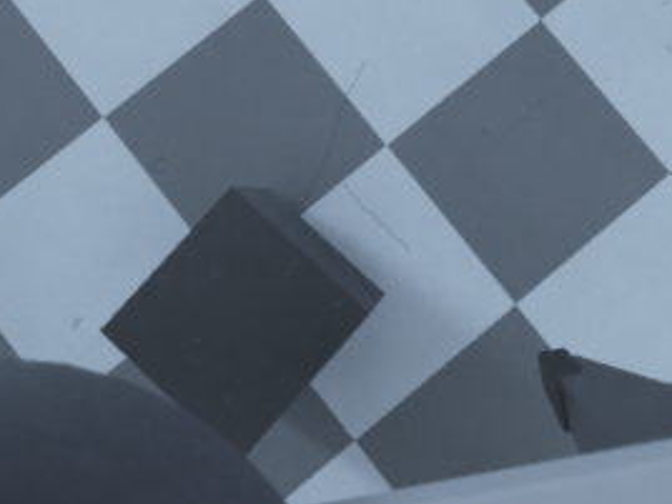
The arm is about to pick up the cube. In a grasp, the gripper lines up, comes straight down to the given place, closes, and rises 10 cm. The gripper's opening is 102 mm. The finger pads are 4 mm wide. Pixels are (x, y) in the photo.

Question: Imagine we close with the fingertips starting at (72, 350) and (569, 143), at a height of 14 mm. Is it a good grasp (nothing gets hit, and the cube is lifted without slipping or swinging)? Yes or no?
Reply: Yes
